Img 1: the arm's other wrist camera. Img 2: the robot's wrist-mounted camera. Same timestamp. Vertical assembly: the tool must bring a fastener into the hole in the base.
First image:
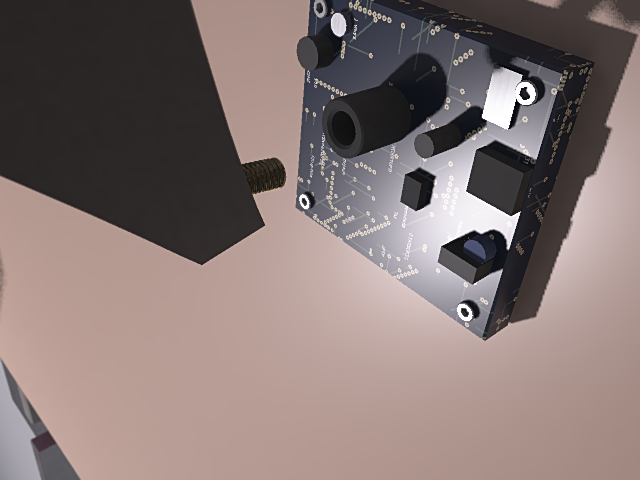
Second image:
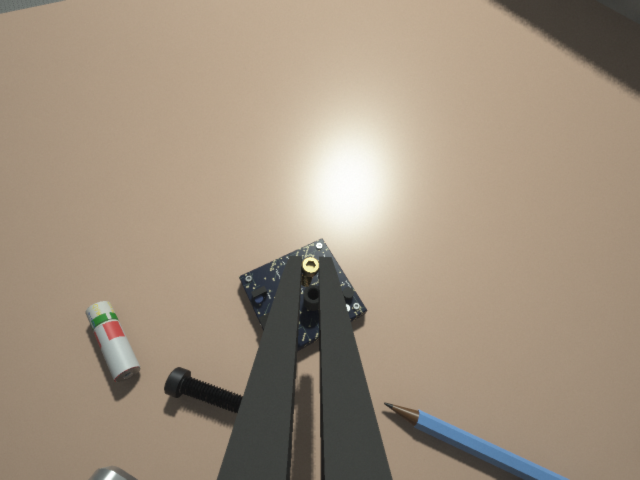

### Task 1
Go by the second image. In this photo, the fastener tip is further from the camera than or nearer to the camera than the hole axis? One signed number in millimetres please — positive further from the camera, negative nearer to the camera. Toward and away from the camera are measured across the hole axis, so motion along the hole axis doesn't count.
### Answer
-0.1

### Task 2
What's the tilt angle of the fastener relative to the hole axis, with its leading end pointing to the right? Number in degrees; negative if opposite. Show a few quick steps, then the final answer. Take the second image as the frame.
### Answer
Leading end at (305, 282)
20 mm back along its center line: (309, 267)
If it were straight, that would be at (305, 267)
The difference has a component of 4.4 px to the right
At about 1.95 px/mm, that's 4.4 / 1.95 = 2.3 mm
Its rear end leans asin(2.3 / 20) = 7° that way, so its leading end points to the left
=> -7

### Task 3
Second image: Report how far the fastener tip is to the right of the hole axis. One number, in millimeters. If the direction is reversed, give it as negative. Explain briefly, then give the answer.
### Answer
Leading end at (305, 282), hole at (313, 294)
Gap along the axis ≈ 19.5 mm
Pushed straight in, it lands at (305, 294)
Its miss has a component of 7.6 px to the left
Scale that way ≈ 1.62 px/mm
Offset = 7.6 / 1.62 = 4.7 mm
=> -4.7
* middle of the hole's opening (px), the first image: (341, 129)
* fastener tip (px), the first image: (278, 173)
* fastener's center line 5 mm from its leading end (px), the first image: (254, 177)
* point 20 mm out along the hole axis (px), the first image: (262, 154)
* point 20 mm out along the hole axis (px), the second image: (314, 281)
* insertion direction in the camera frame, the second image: [-0.04, 0.49, 0.87]
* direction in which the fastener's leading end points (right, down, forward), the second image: [-0.15, 0.48, 0.86]
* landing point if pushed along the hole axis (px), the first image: (354, 146)

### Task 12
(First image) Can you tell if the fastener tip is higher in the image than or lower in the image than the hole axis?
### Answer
lower

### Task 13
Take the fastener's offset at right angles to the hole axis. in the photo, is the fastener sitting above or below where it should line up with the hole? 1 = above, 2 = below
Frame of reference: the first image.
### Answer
2
